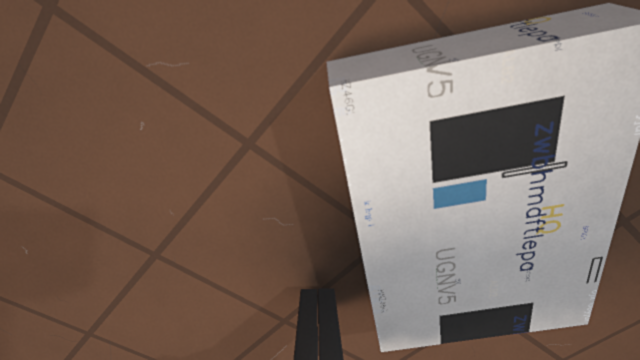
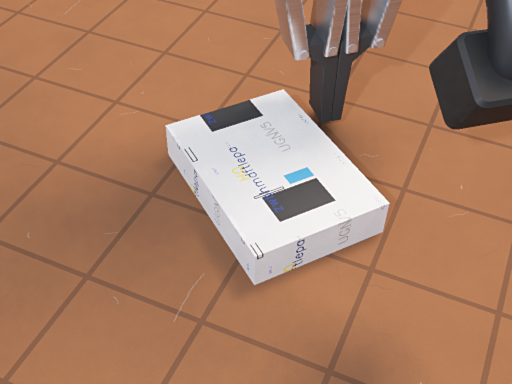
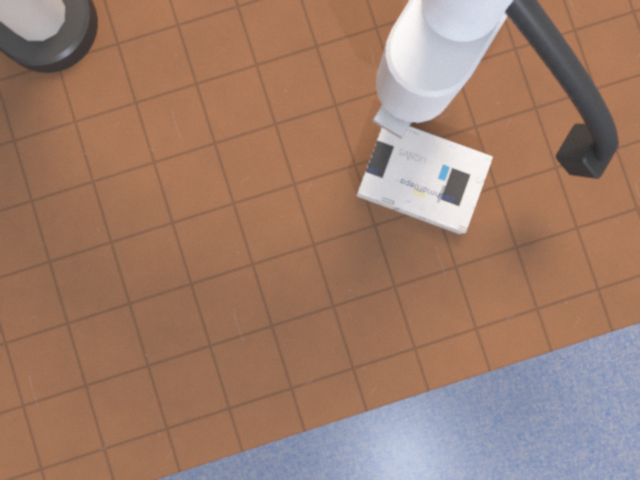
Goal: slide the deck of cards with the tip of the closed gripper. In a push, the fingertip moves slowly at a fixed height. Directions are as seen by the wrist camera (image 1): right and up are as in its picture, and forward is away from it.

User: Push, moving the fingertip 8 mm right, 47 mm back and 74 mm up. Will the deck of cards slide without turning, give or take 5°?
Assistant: No
